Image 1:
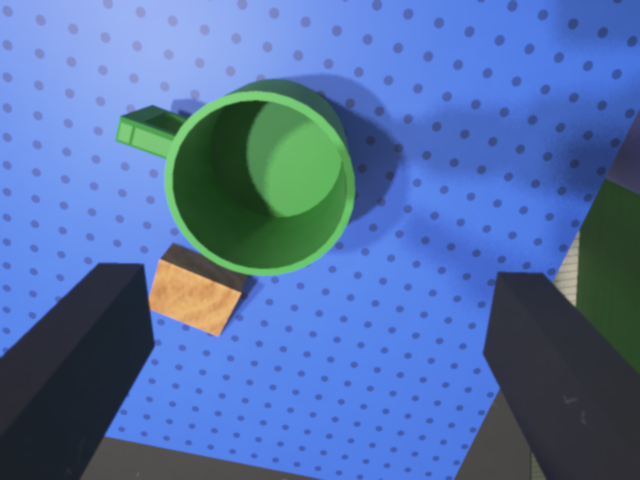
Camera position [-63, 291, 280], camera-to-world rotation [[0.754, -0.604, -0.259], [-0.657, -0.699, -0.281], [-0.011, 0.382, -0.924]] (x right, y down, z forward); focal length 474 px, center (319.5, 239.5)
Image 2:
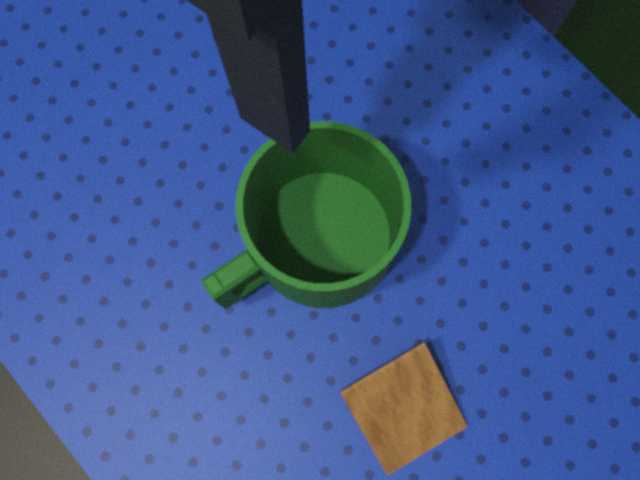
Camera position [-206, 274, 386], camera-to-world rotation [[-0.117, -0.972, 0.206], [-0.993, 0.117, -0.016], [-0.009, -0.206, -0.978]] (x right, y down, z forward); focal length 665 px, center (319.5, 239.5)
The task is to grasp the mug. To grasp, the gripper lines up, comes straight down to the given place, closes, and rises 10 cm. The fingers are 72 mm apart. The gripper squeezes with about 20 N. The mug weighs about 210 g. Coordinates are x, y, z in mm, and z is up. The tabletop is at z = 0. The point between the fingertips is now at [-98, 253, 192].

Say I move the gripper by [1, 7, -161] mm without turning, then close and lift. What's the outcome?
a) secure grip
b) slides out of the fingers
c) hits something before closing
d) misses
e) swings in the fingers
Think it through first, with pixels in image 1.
Open fingertips: [246, 138] and [384, 141]
Their height above the table: 31 mm
Way in: clear.
The fingers overlap it by 46 mm from their tips.
Width at the pads: 11 mm
Once gripped, the pads press on it about 5° from head-on.
Weight: about 210 g
Center of mass: [260, 162], 44 mm horizontally from the middle of where it's gripped
The pads can hold that.
Answer: a
